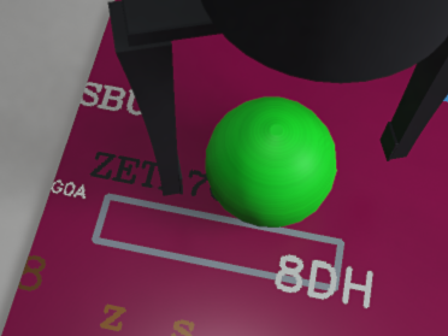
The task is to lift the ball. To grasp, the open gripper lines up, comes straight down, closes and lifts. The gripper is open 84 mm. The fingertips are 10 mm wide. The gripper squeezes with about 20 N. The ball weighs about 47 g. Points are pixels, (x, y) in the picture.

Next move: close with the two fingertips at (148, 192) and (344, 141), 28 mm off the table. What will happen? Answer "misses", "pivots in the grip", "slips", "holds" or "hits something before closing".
holds
